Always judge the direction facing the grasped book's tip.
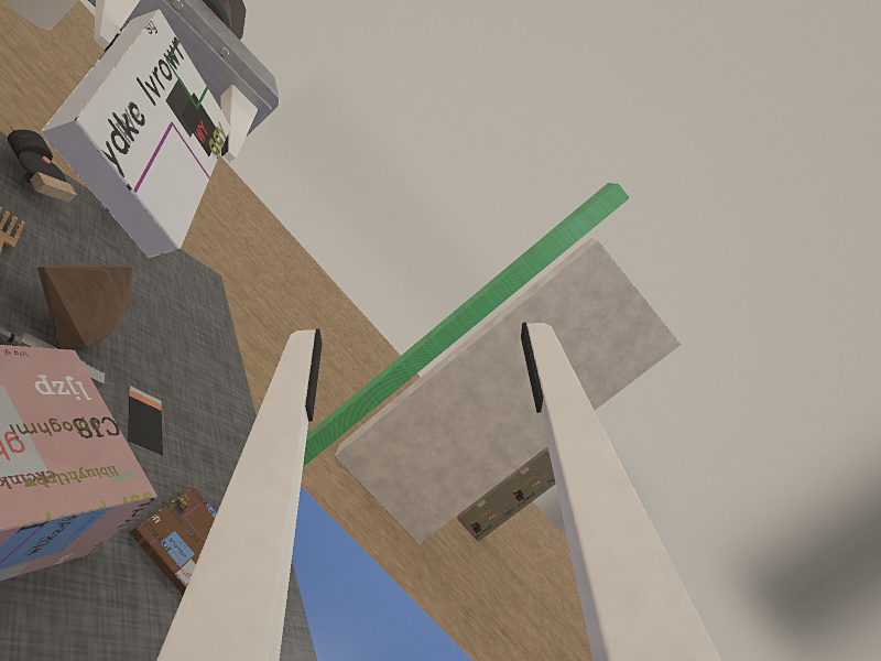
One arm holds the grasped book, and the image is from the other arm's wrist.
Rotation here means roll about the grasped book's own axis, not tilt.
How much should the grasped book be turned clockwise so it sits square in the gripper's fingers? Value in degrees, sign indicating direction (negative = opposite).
-18

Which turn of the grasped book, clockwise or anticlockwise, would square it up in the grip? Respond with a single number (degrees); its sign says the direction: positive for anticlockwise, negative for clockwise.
18
